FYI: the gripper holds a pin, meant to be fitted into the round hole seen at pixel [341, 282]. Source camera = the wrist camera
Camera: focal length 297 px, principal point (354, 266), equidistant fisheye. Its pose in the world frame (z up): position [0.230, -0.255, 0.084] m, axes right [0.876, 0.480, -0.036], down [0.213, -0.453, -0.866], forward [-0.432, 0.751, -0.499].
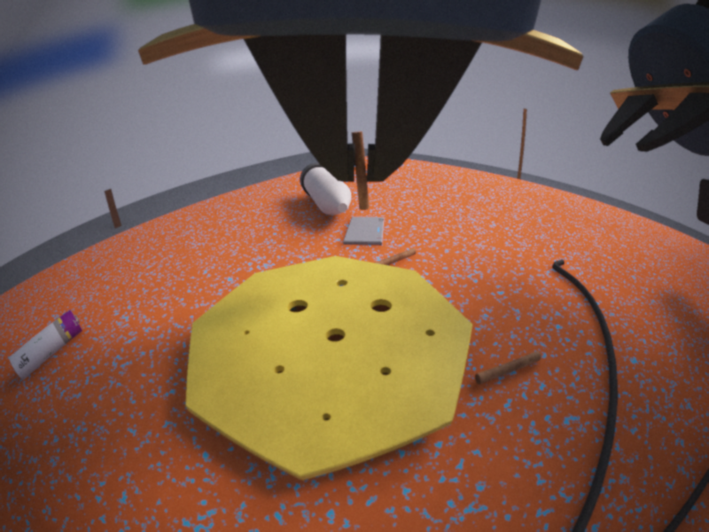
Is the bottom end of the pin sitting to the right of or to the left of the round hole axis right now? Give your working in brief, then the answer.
Leading end at (364, 208), round hole at (341, 282)
Gap along the axis ≈ 35.4 mm
Pushed straight in, it lands at (366, 284)
Its miss has a component of 24.4 px right
Scale that way ≈ 2.24 px/mm
Offset = 24.4 / 2.24 = 10.9 mm
=> right

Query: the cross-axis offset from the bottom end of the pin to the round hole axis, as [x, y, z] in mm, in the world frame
[-10.7, -3.3, 0.0]

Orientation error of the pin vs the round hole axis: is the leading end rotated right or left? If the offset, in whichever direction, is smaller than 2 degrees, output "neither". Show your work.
Leading end at (364, 208)
20 mm back along its center line: (359, 157)
If it were straight, that would be at (363, 157)
The difference has a component of 3.5 px left
At about 2.73 px/mm, that's 3.5 / 2.73 = 1.3 mm
Its tail end leans asin(1.3 / 20) = 4° that way, so its leading end points right
=> right

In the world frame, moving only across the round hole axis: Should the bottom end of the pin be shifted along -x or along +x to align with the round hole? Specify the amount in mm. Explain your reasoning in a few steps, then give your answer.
Move right ≈ -10.9 mm, along [0.86, 0.50, 0.00]
Move to the far side ≈ 2.5 mm, along [-0.50, 0.86, 0.00]
x: -10.9 × 0.86 + 2.5 × -0.5 = -10.6 mm
=> -x, 10.6 mm

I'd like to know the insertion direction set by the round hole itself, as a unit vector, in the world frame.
[0.00, 0.00, -1.00]

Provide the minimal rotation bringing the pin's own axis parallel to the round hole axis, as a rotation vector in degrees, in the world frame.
[-2, 3, 0]

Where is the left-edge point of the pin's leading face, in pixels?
(359, 208)

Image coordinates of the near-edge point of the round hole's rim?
(341, 285)

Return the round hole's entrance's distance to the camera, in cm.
13.4 cm

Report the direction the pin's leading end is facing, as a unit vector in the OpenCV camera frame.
[0.10, 0.86, 0.50]

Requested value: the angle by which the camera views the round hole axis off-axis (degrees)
57 degrees
